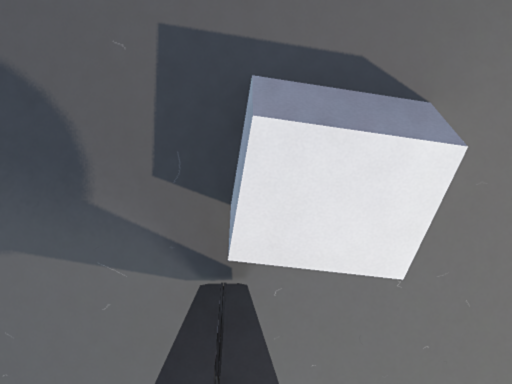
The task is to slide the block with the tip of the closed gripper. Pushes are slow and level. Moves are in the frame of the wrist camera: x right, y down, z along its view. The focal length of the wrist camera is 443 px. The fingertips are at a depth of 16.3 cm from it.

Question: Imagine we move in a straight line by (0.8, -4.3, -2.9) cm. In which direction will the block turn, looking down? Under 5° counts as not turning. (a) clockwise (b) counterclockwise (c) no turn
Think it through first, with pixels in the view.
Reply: The push goes from (224, 288) to (244, 167).
In the view, it goes mostly up.
The center of mass is at (330, 180). Projected to the push's height, it's at (325, 165).
The push's line passes left of the center of mass.
Pushing up, left of the center of mass, turns it clockwise.
Answer: a
